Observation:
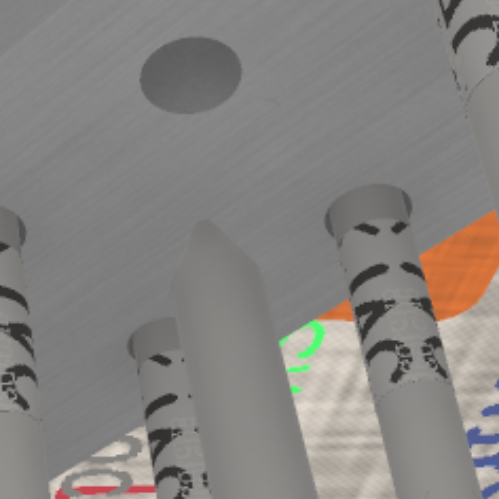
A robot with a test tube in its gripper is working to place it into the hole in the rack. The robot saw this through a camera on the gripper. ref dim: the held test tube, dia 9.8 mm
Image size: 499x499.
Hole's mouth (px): (191, 76)
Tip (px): (203, 228)
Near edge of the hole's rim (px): (183, 38)
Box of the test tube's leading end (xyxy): [192, 219, 215, 237]
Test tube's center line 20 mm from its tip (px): (234, 364)
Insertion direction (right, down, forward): [-0.18, -0.88, 0.45]
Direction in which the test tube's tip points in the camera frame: [-0.19, -0.81, 0.56]
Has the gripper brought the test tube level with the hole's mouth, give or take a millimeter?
No
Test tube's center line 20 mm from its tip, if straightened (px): (232, 381)
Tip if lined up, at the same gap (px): (218, 215)
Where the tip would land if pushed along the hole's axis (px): (177, 90)
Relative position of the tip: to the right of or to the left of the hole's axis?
Left
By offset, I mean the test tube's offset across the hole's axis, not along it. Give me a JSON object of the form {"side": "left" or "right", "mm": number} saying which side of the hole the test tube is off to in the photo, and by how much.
{"side": "left", "mm": 1.8}
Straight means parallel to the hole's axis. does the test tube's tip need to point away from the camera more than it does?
no
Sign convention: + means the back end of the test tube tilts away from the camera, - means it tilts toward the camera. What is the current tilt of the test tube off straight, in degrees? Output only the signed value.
-7.6
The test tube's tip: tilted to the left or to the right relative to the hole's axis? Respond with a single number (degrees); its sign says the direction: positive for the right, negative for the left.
-1.4
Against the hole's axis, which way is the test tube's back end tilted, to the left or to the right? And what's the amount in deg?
1.4 deg right
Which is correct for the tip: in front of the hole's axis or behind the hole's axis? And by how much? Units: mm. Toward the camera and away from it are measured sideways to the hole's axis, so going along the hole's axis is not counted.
1.7 mm behind
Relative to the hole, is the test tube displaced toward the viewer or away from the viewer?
Away from the viewer
